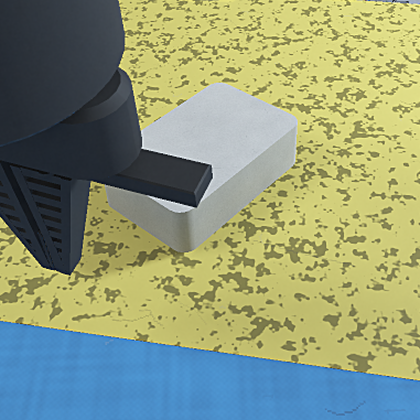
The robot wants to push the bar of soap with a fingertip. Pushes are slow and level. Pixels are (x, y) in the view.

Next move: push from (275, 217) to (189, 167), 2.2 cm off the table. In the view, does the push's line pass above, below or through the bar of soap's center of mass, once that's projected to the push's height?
Below it

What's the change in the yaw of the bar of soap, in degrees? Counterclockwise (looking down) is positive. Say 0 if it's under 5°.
-23
